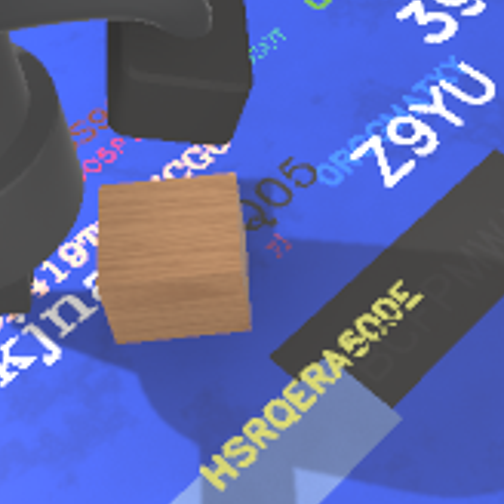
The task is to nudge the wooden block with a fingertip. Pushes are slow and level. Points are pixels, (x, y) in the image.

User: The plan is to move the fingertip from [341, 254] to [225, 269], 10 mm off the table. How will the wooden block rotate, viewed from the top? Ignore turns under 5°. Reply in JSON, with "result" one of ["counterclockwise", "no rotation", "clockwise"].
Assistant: {"result": "no rotation"}

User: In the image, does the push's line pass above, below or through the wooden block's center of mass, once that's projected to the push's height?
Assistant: Through it

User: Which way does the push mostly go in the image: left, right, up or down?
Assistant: left
